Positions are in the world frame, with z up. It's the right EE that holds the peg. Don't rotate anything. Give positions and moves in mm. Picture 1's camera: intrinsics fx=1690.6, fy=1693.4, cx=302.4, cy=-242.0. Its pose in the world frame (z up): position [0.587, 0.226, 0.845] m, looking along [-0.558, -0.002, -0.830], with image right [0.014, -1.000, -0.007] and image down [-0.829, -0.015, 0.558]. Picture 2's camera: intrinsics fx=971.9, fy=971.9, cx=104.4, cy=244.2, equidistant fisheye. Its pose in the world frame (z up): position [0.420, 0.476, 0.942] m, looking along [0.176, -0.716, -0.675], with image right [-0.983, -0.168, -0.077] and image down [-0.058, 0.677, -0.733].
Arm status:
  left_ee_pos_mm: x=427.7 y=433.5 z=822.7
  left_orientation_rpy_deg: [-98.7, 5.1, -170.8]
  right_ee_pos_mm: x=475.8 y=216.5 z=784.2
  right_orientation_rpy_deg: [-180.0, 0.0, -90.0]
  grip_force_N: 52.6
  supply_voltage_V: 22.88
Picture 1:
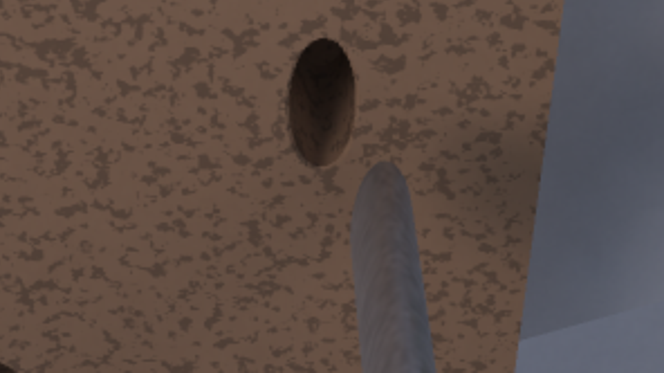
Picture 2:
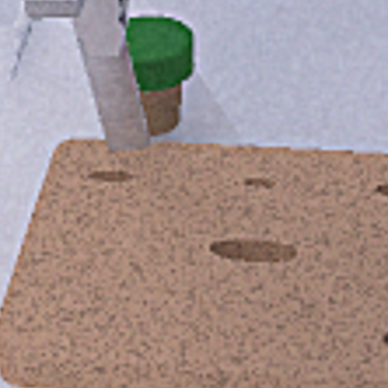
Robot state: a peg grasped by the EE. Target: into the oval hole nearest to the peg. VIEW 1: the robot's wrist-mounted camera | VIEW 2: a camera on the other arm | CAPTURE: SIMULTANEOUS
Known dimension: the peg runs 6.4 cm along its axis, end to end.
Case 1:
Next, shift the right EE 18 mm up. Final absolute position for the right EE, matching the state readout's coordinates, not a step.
x=475.8 y=216.5 z=802.2
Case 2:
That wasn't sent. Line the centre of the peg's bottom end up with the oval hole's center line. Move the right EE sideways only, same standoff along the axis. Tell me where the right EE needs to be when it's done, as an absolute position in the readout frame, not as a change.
x=482.0 y=221.7 z=784.2
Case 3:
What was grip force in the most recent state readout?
52.6 N
